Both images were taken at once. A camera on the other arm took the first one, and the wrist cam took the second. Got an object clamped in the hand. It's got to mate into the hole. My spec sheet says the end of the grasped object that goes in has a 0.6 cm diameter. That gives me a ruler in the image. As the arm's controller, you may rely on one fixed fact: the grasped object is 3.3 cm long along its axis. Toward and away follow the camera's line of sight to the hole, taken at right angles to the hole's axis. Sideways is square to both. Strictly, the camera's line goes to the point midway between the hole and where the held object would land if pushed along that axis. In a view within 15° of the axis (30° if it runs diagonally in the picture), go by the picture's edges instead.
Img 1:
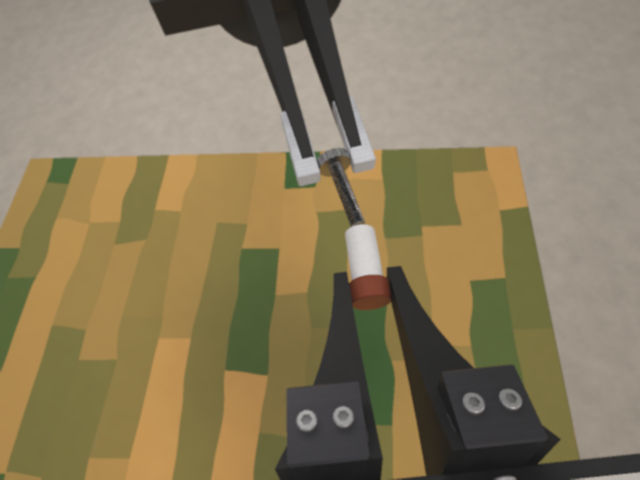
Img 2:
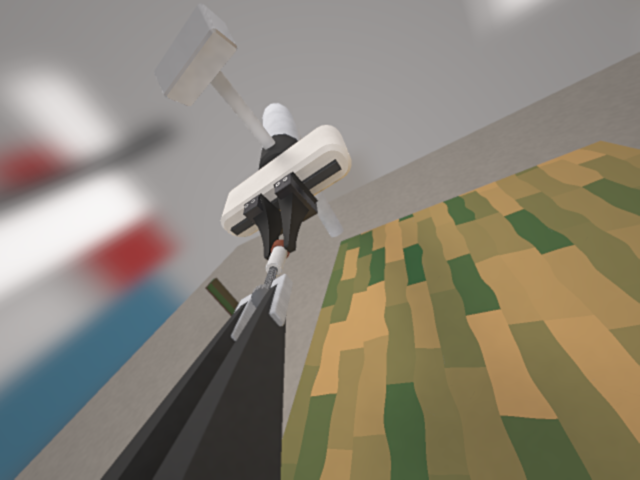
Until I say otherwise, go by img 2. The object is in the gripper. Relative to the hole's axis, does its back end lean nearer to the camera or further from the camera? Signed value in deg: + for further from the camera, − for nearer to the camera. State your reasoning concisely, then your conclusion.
If it were straight, the object would be seen about 41° from end-on
It's seen about 28° from end-on
Its back end leans 41 - 28 = 13° nearer to the camera, so its tip points further from the camera
So: -13
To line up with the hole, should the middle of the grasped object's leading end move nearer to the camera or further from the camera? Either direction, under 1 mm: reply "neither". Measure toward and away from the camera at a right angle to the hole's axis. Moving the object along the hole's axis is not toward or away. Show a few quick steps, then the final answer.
Img 2: tip at (272, 272), hole at (273, 269)
Img 1: tip at (358, 225), hole at (359, 231)
Let g be the gap along the axis, d the offset away from img 2's camera, and s the offset to the right in img 2
s ≈ -0.1 mm
In img 2 it looks 1.7 mm out along the axis: 0.65 g + 0.76 d = 1.7
In img 1 it looks 2.4 mm out along the axis: 0.87 g - 0.33 d - 0.38 s = 2.4
Solving: g = 2.7 mm, d = -0.1 mm
So: neither
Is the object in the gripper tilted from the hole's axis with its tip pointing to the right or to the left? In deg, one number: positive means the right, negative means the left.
-1
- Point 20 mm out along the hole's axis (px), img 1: (352, 189)
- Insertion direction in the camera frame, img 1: [0.09, 0.87, -0.49]
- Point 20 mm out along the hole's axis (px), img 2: (265, 290)
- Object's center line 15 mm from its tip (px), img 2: (269, 283)
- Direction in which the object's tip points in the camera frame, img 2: [-0.03, -0.30, 0.95]
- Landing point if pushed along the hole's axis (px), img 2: (273, 269)
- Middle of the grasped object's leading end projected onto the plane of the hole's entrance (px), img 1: (359, 231)
